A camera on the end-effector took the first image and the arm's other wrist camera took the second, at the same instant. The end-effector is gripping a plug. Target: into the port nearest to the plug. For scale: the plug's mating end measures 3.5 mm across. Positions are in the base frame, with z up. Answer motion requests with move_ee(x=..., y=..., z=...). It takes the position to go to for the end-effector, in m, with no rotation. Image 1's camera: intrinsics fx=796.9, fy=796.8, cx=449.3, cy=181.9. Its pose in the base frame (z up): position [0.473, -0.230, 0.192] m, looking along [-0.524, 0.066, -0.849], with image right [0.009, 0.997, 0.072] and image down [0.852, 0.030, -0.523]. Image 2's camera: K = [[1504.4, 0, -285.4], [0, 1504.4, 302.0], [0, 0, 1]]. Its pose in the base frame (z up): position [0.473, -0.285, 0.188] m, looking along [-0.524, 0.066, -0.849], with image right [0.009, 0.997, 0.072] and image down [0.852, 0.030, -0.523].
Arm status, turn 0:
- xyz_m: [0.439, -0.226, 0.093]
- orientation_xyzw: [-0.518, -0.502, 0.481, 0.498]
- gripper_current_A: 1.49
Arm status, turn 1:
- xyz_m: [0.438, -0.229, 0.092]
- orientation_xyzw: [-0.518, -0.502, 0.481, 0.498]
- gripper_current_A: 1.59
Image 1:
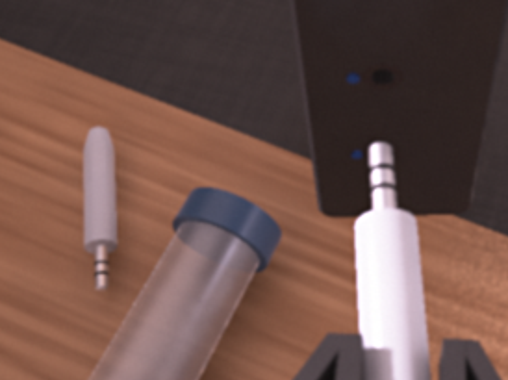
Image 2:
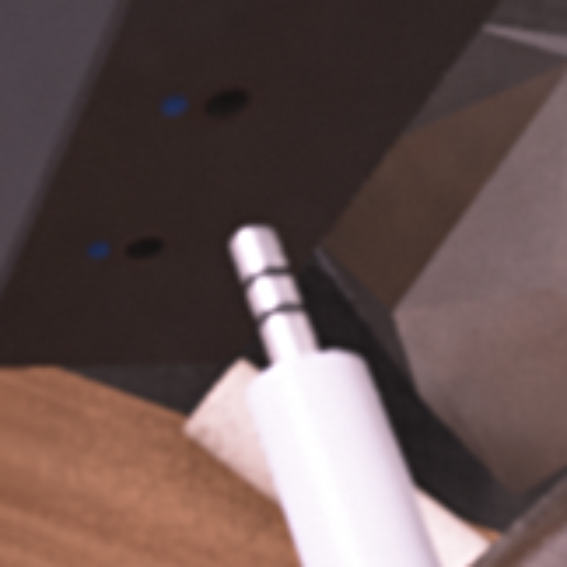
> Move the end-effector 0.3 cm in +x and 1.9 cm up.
move_ee(x=0.441, y=-0.229, z=0.111)

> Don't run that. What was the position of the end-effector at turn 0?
[0.439, -0.226, 0.093]

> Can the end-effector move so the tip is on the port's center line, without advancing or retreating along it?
move_ee(x=0.438, y=-0.228, z=0.093)
